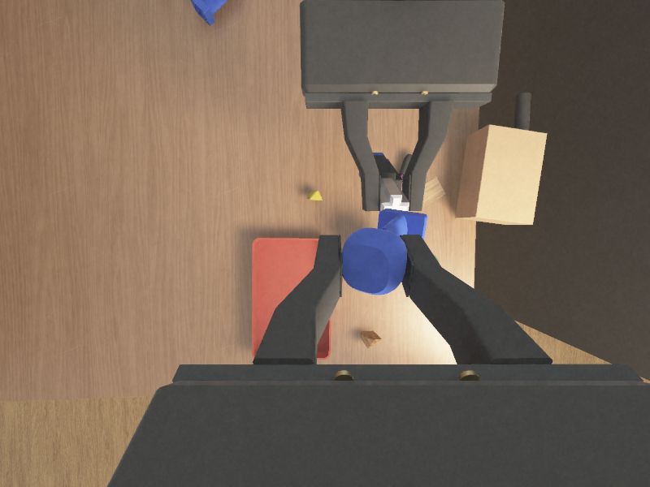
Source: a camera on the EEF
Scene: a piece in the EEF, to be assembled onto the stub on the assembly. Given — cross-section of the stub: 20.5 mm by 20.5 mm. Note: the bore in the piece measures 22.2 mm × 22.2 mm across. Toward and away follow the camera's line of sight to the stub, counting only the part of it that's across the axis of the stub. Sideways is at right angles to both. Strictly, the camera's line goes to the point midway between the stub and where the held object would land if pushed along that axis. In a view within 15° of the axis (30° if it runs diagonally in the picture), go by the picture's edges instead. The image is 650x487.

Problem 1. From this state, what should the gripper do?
Tilt the piece's tail end 19 degrees to the right and 25 degrees further from the camera, pivoting on its leading end. Move the piece 0.002 m to the right and 0.004 m further from the camera. Then slide it straight on.
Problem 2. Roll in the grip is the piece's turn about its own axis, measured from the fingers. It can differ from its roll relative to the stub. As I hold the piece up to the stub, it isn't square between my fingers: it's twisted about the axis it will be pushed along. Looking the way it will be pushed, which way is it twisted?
Clockwise
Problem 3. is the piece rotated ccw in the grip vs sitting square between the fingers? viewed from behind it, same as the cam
no
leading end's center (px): [402, 231]
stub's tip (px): [395, 209]
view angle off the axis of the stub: 28 degrees
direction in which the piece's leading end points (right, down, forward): [0.47, -0.28, 0.84]
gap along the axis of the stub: 0.038 m
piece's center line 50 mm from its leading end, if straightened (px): [427, 282]
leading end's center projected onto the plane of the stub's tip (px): [390, 206]
